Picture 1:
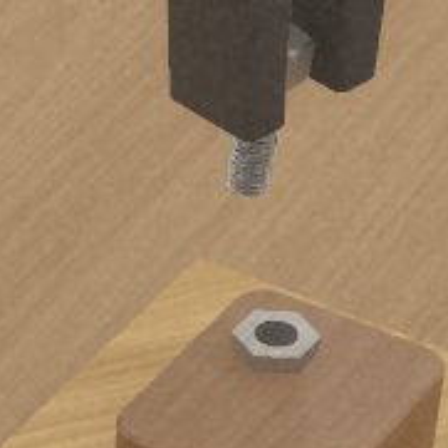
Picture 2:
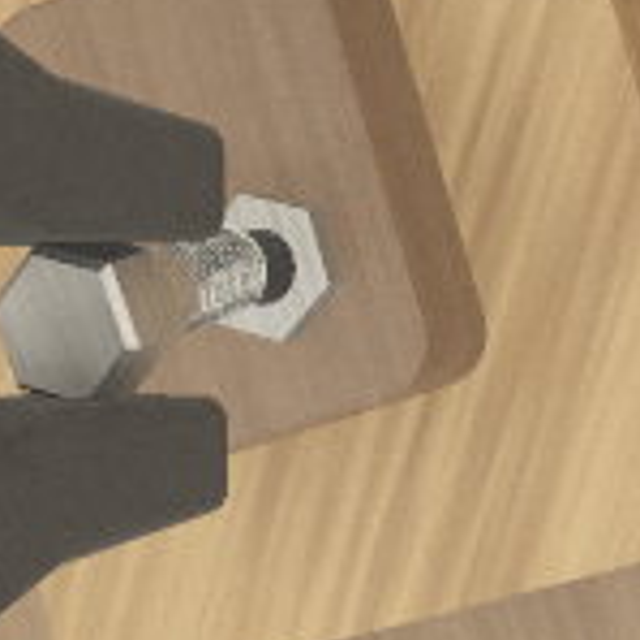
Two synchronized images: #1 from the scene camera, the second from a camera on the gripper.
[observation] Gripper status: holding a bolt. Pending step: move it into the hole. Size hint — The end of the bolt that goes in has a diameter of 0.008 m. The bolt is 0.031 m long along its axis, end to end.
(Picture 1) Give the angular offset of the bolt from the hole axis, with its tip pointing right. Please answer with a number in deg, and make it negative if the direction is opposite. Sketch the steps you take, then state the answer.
Tip at [246, 187]
10 mm back along its center line: [255, 138]
If it were straight, that would be at [250, 140]
The difference has a component of 4.9 px right
At about 5.6 px/mm, that's 4.9 / 5.6 = 0.9 mm
Its back end leans asin(0.9 / 10) = 5° that way, so its tip points left
=> -5
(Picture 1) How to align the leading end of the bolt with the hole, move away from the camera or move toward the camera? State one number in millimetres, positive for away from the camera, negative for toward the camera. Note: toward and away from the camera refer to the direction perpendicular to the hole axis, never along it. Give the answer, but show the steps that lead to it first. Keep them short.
Picture 1: tip at [246, 187], hole at [276, 333]
Picture 2: tip at [231, 269], hole at [260, 267]
Let g be the gap along the axis, d the offset away from picture 1's camera, and s the offset to the right in picture 1
s ≈ -8.1 mm
In picture 1 it looks 25.8 mm out along the axis: 0.81 g + 0.59 d + 0.01 s = 25.8
In picture 2 it looks 2.8 mm out along the axis: 0.45 g - 0.57 d + 0.68 s = 2.8
Solving: g = 27.0 mm, d = 6.8 mm
=> -6.8
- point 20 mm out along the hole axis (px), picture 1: [285, 244]
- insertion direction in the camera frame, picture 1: [0.02, 0.75, 0.66]
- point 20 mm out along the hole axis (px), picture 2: [169, 273]
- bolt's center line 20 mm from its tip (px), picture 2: [124, 306]
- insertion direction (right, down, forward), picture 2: [0.44, -0.05, 0.90]
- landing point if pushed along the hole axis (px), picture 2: [350, 261]
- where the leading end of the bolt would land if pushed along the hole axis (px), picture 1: [234, 308]
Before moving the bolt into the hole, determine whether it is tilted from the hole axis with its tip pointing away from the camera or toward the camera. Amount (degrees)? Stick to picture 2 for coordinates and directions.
0°
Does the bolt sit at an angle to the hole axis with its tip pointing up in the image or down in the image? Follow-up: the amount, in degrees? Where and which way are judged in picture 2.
up, 7°
